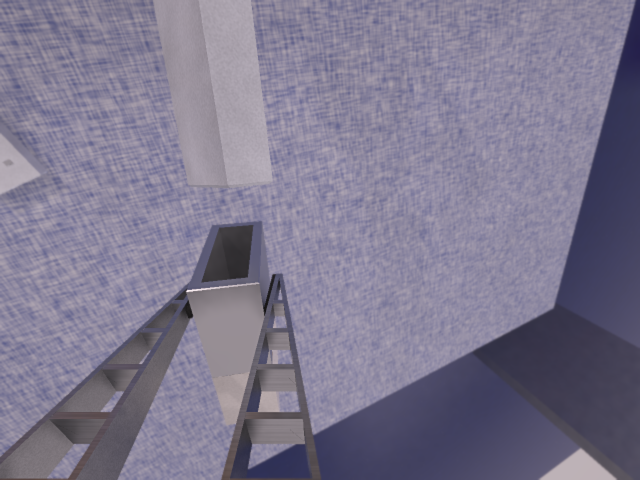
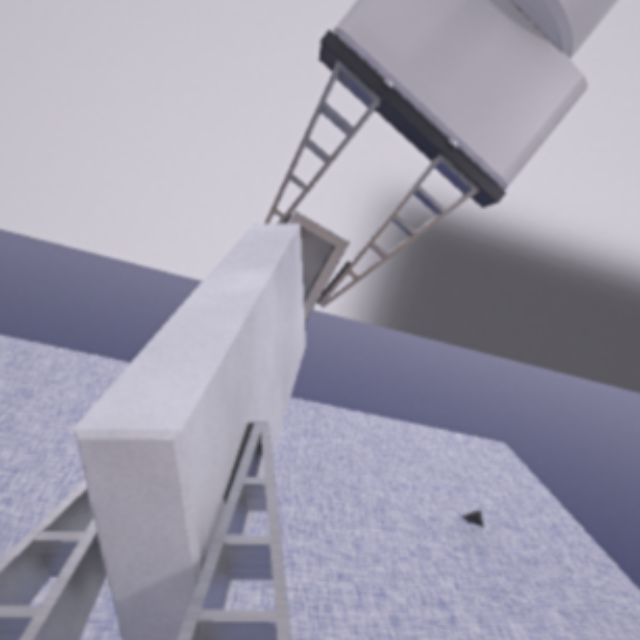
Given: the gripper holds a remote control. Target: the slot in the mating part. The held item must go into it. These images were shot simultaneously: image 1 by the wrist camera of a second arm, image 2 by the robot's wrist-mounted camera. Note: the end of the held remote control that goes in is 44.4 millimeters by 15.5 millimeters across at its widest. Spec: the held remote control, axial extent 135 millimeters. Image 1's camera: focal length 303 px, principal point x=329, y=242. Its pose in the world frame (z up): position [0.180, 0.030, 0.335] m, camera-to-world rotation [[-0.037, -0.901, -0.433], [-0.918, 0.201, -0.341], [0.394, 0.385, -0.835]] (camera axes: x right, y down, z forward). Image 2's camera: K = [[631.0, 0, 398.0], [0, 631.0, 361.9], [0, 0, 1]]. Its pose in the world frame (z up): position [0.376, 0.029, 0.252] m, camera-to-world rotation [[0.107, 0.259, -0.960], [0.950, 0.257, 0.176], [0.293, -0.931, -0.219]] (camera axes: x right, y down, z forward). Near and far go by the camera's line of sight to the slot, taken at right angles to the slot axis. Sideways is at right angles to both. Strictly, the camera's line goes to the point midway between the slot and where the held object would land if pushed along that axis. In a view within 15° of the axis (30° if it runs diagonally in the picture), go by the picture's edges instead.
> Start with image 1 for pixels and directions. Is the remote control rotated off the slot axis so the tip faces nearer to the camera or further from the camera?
Nearer
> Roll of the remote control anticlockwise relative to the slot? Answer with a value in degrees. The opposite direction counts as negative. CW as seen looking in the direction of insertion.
+30
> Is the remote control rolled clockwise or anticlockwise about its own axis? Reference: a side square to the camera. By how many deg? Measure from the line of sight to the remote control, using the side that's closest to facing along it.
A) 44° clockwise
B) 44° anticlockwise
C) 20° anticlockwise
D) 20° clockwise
C
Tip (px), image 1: x=226, y=185
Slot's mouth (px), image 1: x=231, y=249
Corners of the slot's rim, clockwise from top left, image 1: x=219, y=227, x=253, y=224, x=247, y=277, x=201, y=282
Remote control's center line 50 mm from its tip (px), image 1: x=202, y=34
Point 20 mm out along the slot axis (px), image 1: x=222, y=204
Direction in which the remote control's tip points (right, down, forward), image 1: [0.08, 0.96, 0.25]
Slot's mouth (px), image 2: x=290, y=286
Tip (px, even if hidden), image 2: x=281, y=286
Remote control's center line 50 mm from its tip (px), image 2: x=253, y=342
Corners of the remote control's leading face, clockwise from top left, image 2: x=257, y=225, x=297, y=226, x=303, y=342, x=265, y=341
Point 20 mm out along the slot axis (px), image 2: x=287, y=290
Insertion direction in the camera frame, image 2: [-0.12, -0.20, 0.97]
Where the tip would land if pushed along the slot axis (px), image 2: x=285, y=280
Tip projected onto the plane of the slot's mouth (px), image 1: x=237, y=249
